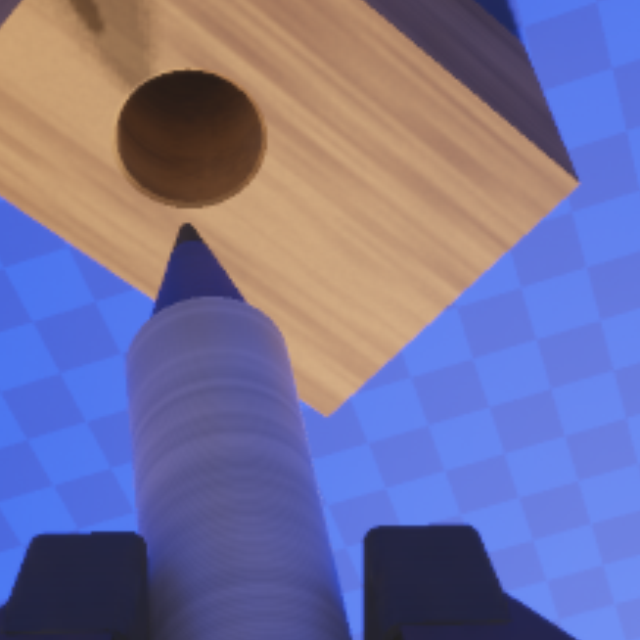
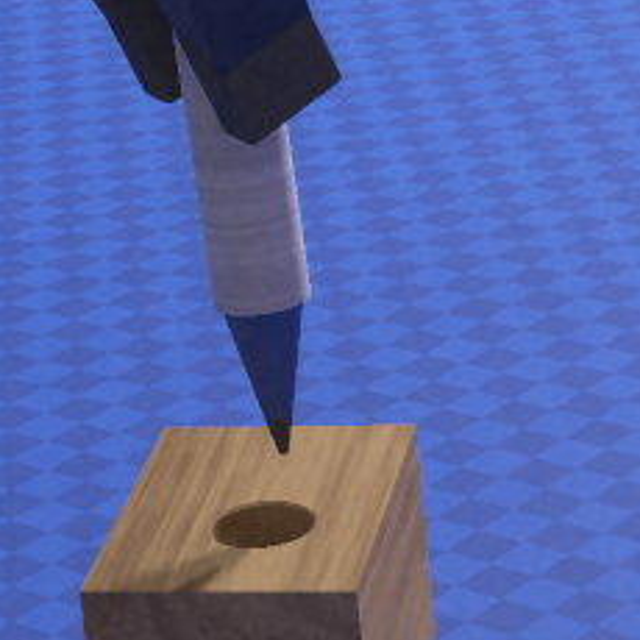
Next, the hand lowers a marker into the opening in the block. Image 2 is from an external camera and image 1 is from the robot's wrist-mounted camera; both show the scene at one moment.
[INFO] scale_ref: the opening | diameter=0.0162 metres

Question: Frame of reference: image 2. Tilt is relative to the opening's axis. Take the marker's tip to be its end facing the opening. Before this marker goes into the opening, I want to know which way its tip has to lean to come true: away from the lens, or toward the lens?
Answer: Away from the lens
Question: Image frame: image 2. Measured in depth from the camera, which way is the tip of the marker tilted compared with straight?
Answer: Toward the camera
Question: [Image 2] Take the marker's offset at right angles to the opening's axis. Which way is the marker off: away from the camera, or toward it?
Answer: away
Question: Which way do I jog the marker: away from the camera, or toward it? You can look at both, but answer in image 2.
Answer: toward
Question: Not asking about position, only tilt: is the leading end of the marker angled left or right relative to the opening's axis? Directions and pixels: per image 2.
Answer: right
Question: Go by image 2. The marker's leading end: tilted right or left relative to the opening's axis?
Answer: right
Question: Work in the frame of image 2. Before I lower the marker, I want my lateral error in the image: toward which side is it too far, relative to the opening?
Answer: The right.
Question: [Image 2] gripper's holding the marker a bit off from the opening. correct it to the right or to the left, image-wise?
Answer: to the left
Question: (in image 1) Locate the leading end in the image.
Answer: (186, 229)
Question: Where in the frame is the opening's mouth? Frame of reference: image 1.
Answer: (189, 140)
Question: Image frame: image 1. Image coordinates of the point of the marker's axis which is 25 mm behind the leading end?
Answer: (207, 363)
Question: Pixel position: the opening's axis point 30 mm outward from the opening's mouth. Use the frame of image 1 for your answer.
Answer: (189, 286)
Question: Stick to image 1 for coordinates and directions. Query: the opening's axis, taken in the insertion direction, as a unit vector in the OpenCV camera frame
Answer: [-0.05, -0.61, 0.79]
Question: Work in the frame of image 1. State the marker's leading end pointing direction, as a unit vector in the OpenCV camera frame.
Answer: [-0.12, -0.61, 0.78]
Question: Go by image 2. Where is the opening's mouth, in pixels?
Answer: (262, 524)
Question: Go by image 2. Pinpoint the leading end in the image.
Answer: (283, 453)
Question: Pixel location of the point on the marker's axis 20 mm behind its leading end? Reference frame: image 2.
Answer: (266, 332)
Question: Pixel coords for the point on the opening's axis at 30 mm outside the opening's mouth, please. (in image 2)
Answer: (242, 346)
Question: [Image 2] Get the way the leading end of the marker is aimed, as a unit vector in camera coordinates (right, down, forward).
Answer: [0.14, 0.98, 0.16]
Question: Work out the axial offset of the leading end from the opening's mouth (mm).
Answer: 11
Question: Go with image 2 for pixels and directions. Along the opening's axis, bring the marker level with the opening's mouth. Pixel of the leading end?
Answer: (290, 515)
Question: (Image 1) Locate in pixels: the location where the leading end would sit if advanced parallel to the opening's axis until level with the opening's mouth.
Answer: (186, 180)
